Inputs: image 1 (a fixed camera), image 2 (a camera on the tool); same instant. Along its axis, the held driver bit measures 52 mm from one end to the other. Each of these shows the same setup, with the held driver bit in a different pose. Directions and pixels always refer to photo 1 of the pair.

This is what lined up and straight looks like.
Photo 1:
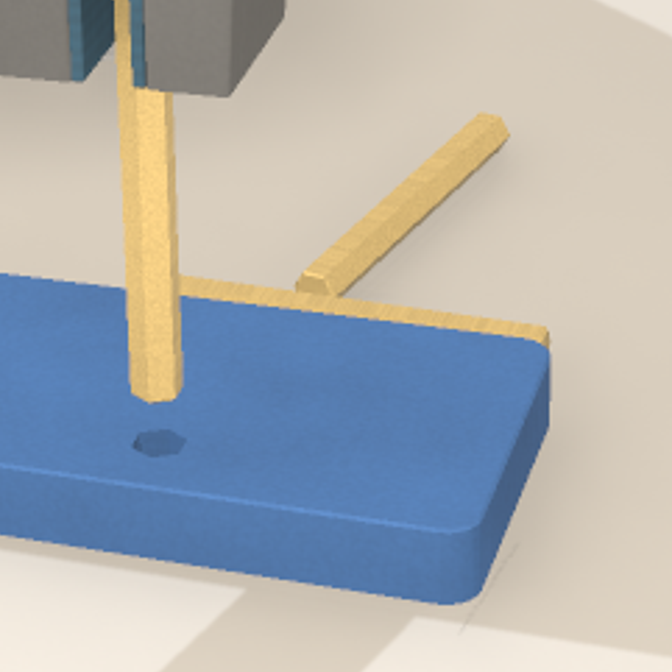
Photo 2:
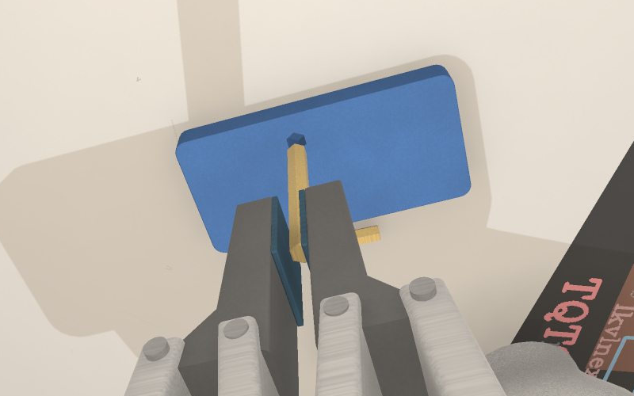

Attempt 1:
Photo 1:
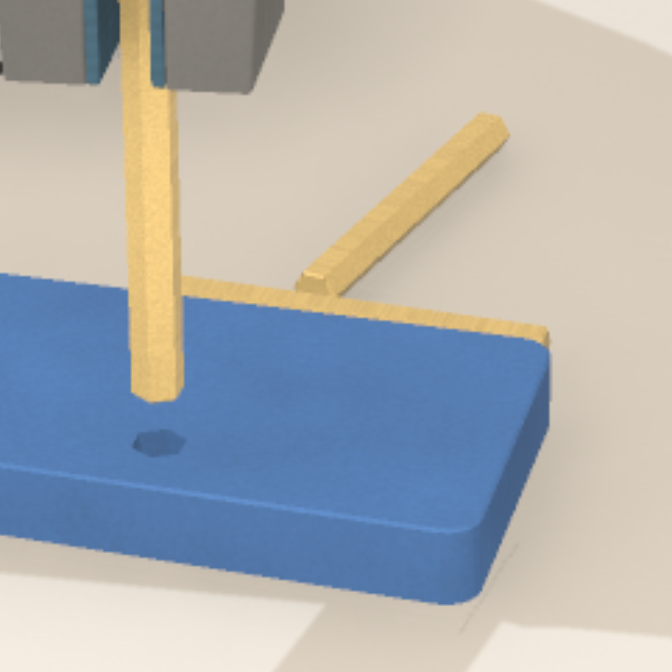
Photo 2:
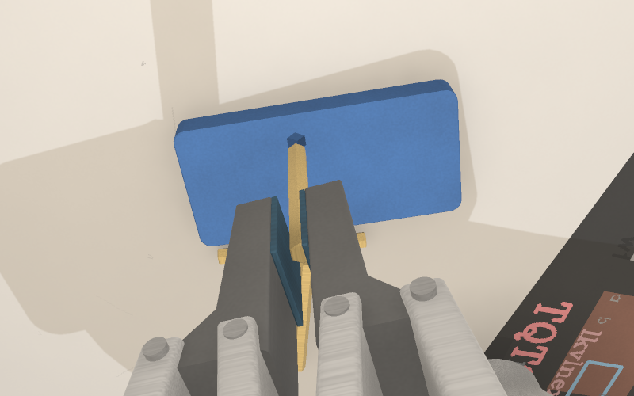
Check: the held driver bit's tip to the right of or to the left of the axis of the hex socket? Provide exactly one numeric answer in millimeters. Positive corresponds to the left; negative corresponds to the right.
0

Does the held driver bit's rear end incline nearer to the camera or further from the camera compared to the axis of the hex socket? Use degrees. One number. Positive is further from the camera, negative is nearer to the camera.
0

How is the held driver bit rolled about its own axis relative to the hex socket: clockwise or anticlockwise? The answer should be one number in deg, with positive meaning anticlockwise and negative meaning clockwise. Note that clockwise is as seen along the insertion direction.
0

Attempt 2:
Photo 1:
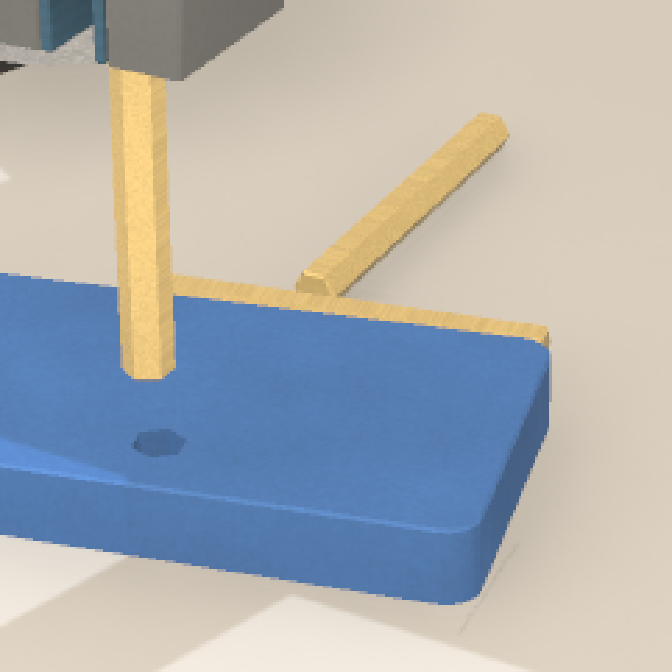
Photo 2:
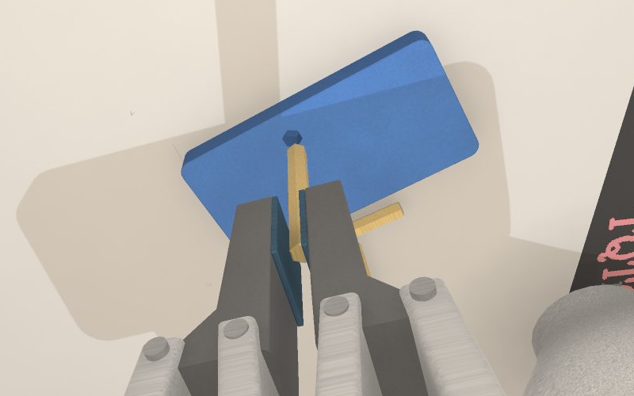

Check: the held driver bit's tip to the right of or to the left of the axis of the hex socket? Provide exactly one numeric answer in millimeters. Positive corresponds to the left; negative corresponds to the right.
+1

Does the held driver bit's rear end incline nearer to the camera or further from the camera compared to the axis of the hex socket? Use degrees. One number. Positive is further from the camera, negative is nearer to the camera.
0

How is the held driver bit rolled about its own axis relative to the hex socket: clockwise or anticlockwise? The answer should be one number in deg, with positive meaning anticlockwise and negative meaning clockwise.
-14

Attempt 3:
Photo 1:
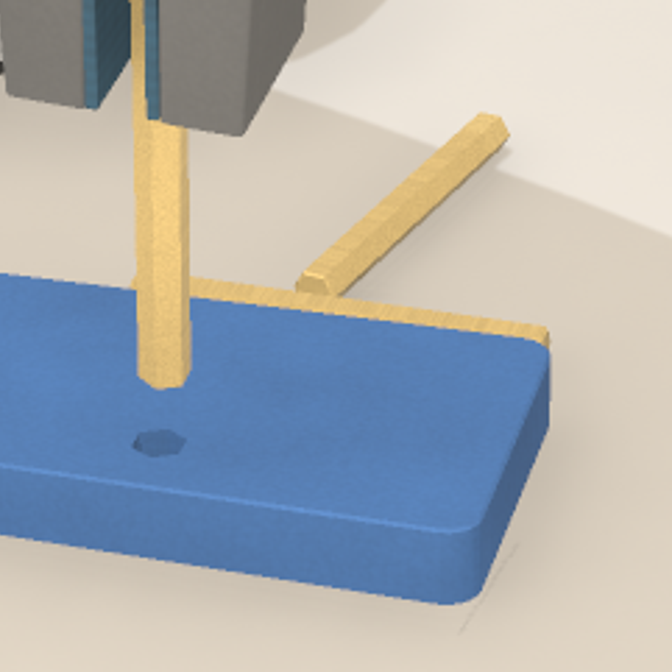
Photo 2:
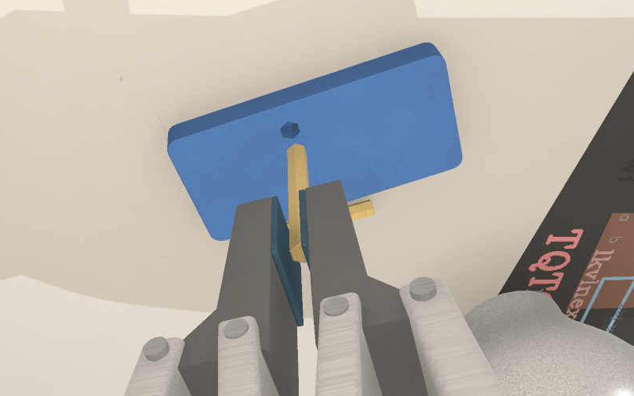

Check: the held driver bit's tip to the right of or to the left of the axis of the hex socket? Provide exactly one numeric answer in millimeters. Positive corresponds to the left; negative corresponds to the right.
-1

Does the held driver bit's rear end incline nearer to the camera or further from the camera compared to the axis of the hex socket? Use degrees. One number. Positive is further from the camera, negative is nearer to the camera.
-9

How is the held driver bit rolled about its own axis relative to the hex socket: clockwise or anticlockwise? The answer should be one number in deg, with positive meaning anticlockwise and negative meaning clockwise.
-2

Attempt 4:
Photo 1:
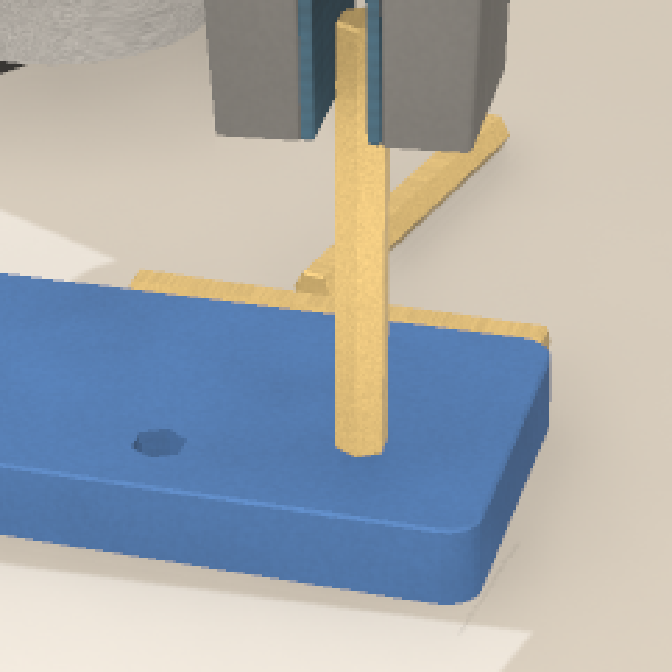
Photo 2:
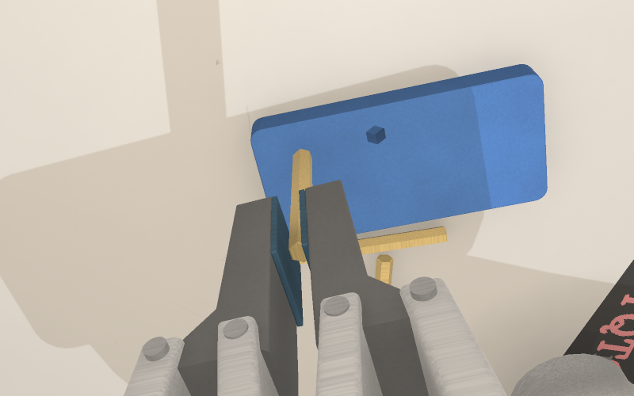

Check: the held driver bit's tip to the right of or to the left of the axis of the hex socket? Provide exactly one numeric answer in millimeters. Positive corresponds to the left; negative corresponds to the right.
-22

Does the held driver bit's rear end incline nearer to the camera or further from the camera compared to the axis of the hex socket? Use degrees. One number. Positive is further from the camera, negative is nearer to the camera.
-2

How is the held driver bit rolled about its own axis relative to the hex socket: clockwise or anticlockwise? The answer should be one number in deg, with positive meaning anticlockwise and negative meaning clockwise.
+3

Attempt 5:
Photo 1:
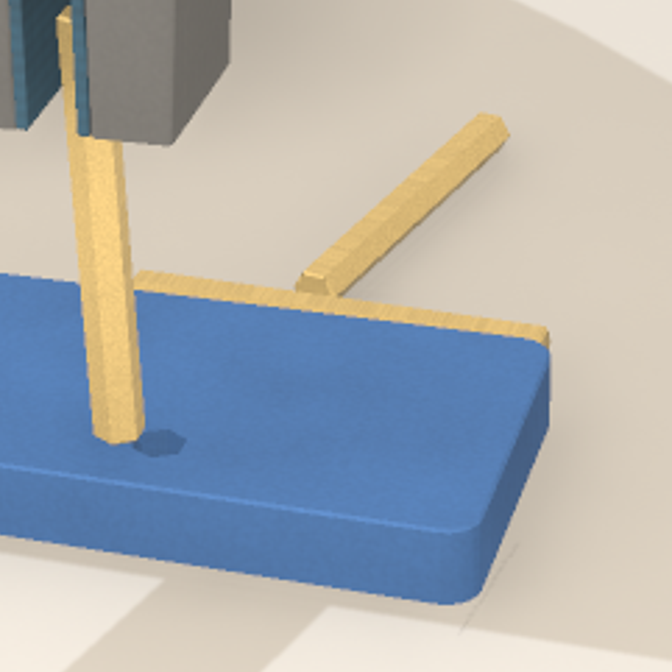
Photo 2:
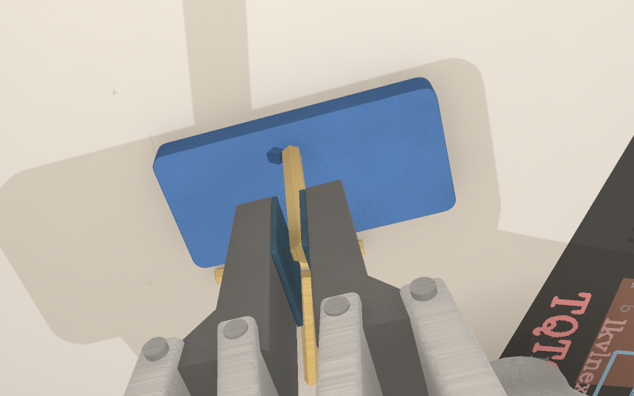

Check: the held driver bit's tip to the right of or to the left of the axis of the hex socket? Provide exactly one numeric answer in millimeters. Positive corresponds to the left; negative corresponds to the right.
+4

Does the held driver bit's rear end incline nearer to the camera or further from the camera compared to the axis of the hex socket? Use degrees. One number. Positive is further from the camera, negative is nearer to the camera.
+1

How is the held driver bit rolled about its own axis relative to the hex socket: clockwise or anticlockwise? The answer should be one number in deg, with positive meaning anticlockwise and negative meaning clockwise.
0
